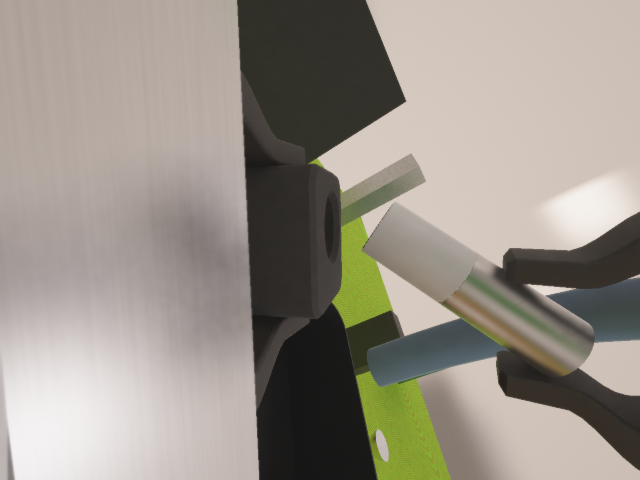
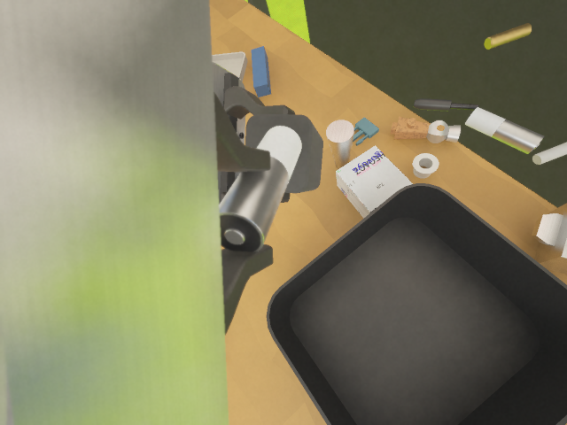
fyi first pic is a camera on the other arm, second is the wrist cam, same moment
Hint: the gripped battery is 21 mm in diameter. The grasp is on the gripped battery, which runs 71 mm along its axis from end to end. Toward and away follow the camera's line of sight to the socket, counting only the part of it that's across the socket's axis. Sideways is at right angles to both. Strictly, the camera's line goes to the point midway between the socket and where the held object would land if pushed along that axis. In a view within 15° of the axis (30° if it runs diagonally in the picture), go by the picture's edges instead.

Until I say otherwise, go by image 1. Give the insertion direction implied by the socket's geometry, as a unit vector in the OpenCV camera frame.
[-0.97, 0.00, 0.25]
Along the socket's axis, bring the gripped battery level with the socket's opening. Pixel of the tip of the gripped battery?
(335, 226)
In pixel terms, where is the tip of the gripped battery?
(377, 225)
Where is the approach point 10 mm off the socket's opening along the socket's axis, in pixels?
(361, 227)
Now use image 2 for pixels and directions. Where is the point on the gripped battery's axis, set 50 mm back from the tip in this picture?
(253, 200)
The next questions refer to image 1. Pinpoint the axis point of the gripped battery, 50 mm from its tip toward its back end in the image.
(506, 310)
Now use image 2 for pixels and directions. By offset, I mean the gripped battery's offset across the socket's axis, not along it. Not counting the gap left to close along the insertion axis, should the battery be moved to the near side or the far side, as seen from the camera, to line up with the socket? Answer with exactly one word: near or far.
far
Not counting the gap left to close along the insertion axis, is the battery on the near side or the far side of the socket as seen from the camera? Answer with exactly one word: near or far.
near
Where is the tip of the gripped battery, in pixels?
(282, 144)
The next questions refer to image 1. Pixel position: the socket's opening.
(333, 227)
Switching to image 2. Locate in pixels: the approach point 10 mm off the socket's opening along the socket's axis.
(277, 145)
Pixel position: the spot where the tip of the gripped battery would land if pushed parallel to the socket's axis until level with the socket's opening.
(288, 147)
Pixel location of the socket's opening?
(281, 147)
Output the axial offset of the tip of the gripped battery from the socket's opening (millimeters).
15.1 mm
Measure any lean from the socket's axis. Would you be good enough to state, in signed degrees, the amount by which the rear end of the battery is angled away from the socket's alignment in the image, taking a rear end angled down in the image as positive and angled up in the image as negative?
+31°
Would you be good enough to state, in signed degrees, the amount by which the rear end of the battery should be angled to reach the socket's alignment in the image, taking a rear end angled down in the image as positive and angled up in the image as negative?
-31°
